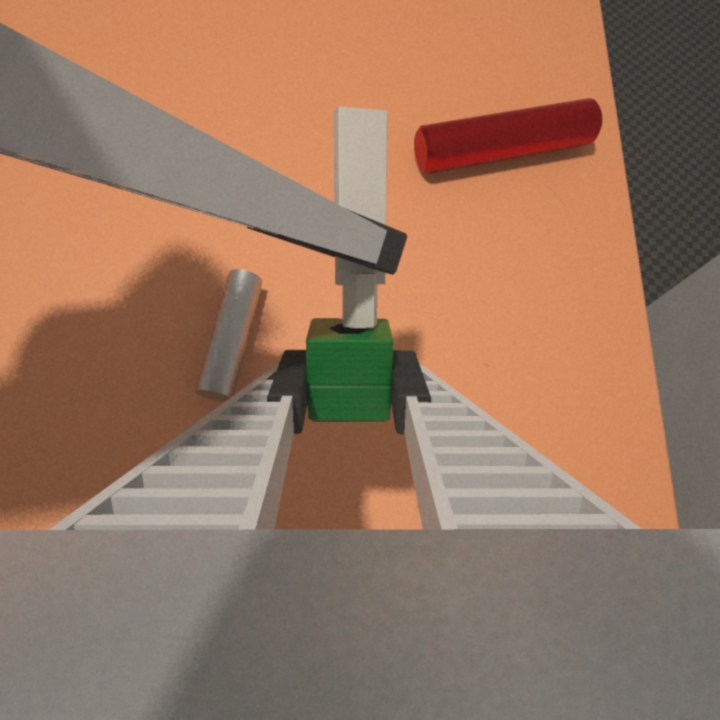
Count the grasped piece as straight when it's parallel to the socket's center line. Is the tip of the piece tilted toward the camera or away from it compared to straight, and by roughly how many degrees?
Toward the camera, 7°
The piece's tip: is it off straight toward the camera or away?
Toward, by 7°.
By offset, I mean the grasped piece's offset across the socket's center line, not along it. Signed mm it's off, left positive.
-2.9 mm
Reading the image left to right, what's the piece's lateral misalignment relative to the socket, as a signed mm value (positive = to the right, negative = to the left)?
+2.9 mm
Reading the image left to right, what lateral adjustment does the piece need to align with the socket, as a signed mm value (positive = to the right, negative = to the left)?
-2.9 mm
